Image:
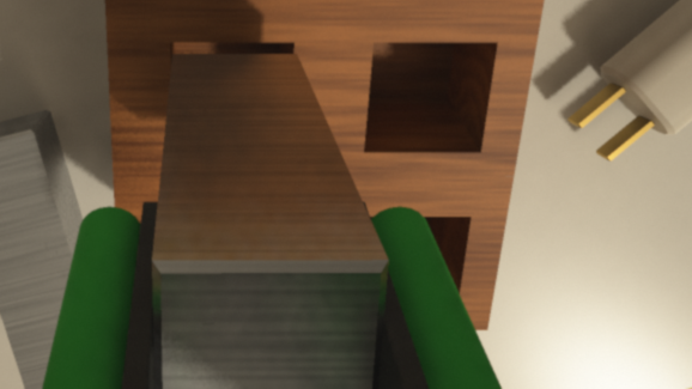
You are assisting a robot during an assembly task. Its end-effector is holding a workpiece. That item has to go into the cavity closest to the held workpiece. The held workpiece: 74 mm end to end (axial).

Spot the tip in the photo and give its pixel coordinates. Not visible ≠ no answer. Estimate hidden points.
(233, 110)

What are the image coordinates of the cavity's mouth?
(231, 99)

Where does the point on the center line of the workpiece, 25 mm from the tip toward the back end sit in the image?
(241, 164)

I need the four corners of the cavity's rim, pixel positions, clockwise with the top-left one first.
(170, 42), (294, 42), (289, 152), (171, 152)

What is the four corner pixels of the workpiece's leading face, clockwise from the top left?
(177, 57), (291, 57), (287, 161), (178, 162)

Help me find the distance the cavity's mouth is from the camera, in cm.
15.9 cm

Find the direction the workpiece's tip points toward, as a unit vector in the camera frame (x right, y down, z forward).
[0.00, -0.30, 0.96]

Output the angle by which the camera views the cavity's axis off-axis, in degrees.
24.4°

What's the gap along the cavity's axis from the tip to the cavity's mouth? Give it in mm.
8.8 mm

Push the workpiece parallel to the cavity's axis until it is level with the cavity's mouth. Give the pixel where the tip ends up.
(231, 92)

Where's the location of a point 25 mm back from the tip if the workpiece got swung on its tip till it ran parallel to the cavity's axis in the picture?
(240, 176)

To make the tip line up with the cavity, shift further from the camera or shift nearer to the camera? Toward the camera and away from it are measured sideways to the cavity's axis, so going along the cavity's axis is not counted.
Further

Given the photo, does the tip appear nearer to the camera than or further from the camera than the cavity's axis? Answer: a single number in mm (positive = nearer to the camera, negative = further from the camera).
+1.5

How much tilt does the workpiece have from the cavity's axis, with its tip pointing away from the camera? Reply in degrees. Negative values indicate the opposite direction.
+4.6

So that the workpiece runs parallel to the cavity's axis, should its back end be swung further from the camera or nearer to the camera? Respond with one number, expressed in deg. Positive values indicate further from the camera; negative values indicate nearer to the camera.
+4.6

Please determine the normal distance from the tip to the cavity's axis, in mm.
1.6 mm
